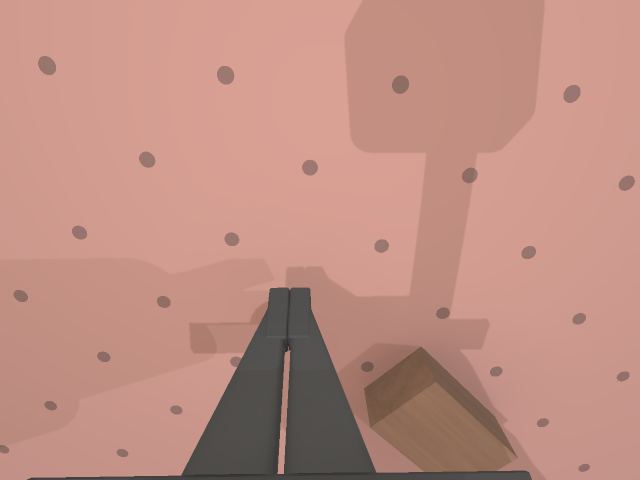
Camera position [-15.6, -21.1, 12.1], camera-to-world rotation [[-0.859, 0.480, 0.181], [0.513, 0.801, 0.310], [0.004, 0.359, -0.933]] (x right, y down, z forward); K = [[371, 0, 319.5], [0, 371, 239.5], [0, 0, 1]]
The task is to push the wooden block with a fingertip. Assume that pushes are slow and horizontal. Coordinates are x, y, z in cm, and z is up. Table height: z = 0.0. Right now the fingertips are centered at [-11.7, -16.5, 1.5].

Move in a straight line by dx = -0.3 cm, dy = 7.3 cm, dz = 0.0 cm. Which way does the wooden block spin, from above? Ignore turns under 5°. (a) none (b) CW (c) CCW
c

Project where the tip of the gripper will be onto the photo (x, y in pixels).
[398, 434]

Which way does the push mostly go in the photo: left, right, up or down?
down
